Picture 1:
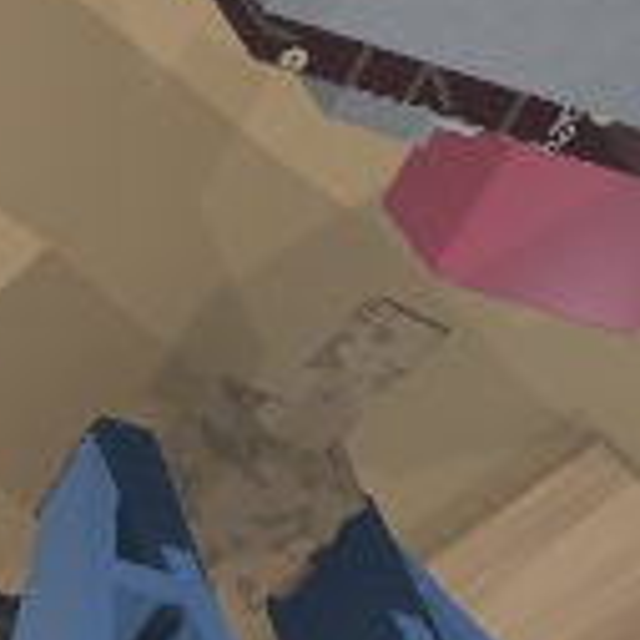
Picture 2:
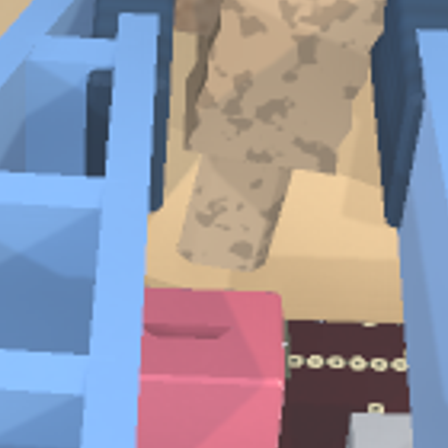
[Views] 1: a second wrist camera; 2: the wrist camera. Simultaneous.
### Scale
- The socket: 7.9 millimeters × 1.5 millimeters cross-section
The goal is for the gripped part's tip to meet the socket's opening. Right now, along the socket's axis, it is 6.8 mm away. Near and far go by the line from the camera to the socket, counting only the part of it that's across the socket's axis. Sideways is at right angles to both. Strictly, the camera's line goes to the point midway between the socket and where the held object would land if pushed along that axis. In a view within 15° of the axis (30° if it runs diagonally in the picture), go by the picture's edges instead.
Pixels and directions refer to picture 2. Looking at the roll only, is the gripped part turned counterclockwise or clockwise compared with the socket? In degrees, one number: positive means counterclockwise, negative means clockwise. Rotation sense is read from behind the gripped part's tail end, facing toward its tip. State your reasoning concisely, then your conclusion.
Across its tip, its midline runs from [177, 256] to [263, 270]
Matched to the socket, that would run from [177, 256] to [262, 270]
So it's rolled about 1° clockwise
Answer: -1
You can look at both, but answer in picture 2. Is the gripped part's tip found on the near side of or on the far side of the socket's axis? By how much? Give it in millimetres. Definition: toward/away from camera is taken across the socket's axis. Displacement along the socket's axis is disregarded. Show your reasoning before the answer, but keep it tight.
Picture 2: tip at [220, 263], socket at [185, 331]
Picture 1: tip at [415, 315], socket at [502, 269]
Let g be the gap along the axis, d the offset away from picture 2's camera, and s the offset to the right in picture 2
s ≈ 2.6 mm
In picture 2 it looks 5.8 mm out along the axis: 0.64 g + 0.77 d - 0.01 s = 5.8
In picture 1 it looks 6.4 mm out along the axis: 0.94 g - 0.27 d + 0.22 s = 6.4
Solving: g = 6.8 mm, d = 1.9 mm
Answer: Far side, 1.9 mm
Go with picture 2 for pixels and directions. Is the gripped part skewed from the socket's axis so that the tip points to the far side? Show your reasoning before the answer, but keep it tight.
Tip at [220, 263]
20 mm back along its center line: [273, 75]
If it were straight, that would be at [231, 88]
The difference has a component of 18.7 px to the far side
At about 8.67 px/mm, that's 18.7 / 8.67 = 2.2 mm
Its tail end leans asin(2.2 / 20) = 6° that way, so its tip points to the near side
Answer: No
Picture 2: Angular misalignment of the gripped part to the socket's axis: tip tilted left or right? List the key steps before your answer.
Tip at [220, 263]
20 mm back along its center line: [273, 75]
If it were straight, that would be at [231, 88]
The difference has a component of 41.6 px right
At about 13.07 px/mm, that's 41.6 / 13.07 = 3.2 mm
Its tail end leans asin(3.2 / 20) = 9° that way, so its tip points left
Answer: Left
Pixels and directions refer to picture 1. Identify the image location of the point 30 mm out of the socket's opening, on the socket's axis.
[313, 561]
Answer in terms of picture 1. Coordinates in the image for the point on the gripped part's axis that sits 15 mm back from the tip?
[291, 439]
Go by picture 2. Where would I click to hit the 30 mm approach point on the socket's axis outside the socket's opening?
[197, 72]
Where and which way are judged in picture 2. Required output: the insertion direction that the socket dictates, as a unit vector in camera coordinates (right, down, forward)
[0.03, 0.74, 0.68]
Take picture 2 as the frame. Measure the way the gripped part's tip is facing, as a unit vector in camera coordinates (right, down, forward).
[-0.14, 0.79, 0.60]
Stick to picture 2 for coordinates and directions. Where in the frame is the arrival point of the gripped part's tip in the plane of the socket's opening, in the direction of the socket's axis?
[216, 315]
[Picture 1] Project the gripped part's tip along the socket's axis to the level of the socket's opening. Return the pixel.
[459, 245]
